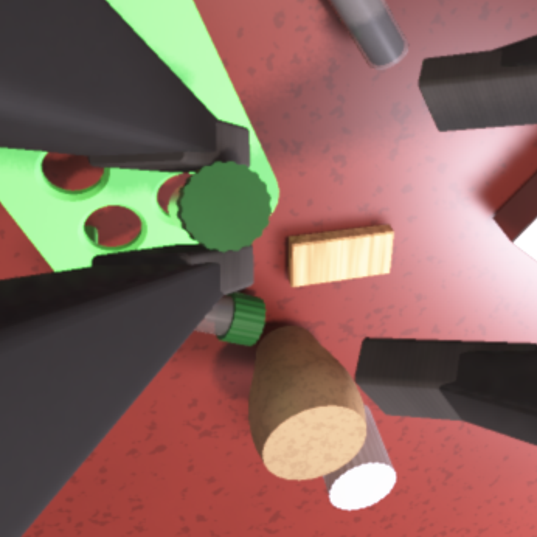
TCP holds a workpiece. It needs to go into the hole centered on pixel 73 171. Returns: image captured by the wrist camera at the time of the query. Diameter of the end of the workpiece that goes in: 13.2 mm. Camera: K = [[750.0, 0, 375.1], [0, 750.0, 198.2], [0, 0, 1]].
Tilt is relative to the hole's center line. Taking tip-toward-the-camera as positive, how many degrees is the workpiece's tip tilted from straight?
-33 degrees

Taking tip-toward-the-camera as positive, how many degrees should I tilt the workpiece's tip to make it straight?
33 degrees

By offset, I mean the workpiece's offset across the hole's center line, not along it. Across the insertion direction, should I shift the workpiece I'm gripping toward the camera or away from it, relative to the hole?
I should shift it toward the camera.

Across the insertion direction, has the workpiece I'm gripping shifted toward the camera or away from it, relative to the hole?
It has shifted away from the camera.

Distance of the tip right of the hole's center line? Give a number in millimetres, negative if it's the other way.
28

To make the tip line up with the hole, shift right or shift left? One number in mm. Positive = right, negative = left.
-28

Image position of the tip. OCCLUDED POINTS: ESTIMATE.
[195, 207]

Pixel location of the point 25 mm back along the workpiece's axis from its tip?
[207, 207]

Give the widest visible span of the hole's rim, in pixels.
65

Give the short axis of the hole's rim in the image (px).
51

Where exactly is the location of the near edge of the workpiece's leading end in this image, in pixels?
[192, 183]

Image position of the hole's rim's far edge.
[76, 197]

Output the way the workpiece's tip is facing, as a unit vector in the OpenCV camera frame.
[-0.33, 0.01, 0.94]

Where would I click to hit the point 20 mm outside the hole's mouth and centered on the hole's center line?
[72, 216]

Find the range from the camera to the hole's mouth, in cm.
20.2 cm

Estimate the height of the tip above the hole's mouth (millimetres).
14

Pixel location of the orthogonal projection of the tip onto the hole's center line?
[72, 201]

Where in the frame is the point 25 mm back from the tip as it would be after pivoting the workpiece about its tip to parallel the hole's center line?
[209, 268]

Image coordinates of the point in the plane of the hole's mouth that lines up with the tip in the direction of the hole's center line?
[189, 179]
